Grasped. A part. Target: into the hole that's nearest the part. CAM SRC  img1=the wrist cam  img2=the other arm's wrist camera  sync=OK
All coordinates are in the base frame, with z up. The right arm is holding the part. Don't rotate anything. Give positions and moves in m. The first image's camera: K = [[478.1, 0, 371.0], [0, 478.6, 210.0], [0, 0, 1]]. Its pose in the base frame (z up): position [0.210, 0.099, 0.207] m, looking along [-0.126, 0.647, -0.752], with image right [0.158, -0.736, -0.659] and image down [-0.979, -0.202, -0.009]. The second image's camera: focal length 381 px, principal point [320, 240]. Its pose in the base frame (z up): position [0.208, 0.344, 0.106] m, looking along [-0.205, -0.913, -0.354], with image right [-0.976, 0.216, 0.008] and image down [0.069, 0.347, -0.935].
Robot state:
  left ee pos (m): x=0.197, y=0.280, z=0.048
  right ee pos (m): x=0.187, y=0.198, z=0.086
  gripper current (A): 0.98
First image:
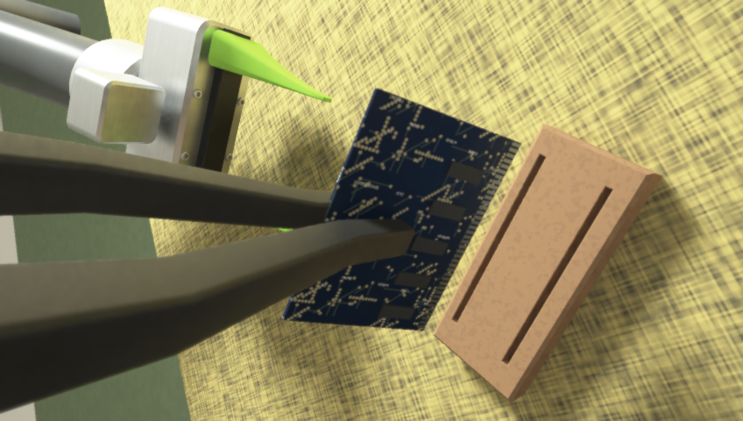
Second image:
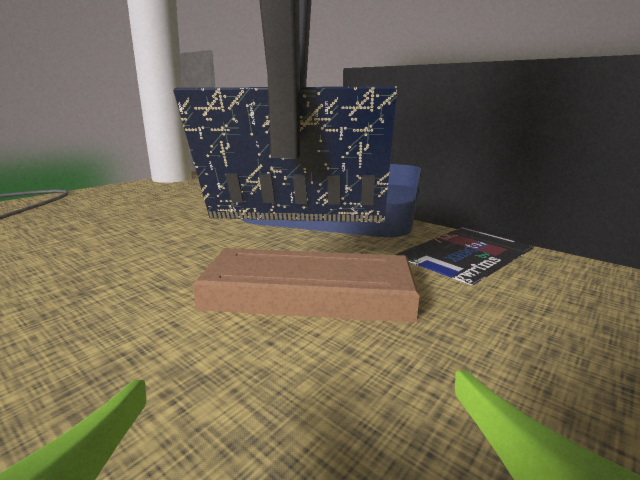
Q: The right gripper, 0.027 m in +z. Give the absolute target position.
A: x=0.187, y=0.198, z=0.113
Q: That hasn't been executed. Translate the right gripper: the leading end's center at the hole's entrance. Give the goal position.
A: x=0.184, y=0.201, z=0.057
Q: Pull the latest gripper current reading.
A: 0.98 A
